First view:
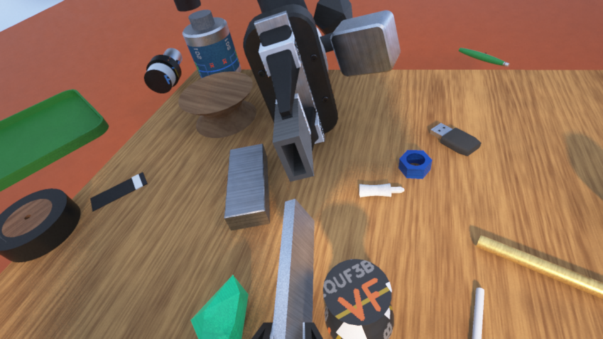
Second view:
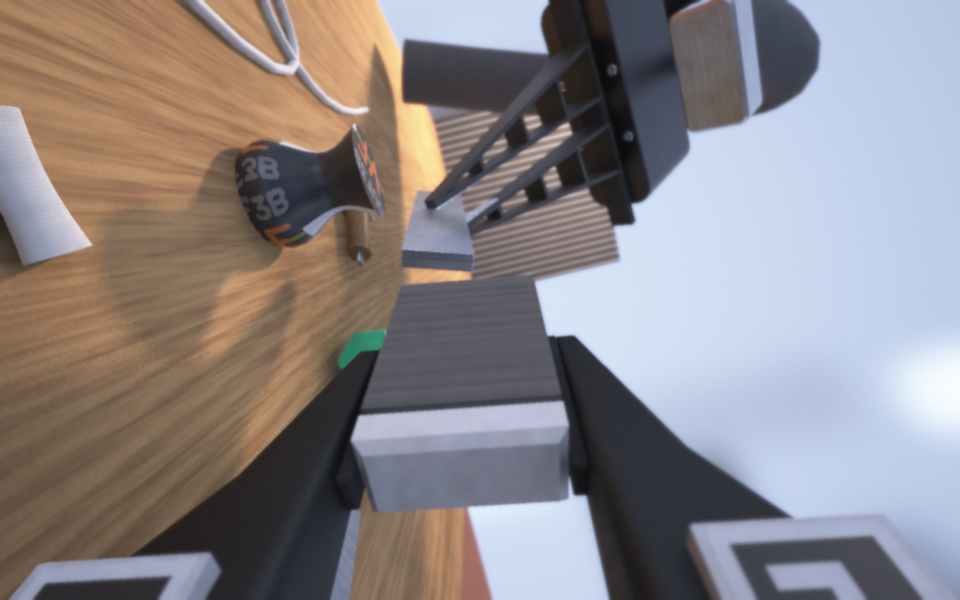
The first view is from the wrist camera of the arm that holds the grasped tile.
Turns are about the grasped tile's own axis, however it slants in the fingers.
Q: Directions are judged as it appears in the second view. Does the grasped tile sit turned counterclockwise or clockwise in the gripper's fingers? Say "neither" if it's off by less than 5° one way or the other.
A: Clockwise
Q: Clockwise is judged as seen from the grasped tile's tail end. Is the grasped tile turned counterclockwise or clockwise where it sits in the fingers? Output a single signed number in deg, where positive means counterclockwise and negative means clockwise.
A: 28
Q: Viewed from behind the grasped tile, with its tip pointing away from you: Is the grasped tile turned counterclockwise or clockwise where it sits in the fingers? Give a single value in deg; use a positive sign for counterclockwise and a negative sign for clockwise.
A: 28
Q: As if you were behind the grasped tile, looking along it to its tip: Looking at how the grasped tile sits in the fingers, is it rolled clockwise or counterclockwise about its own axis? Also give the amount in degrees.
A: 28° counterclockwise
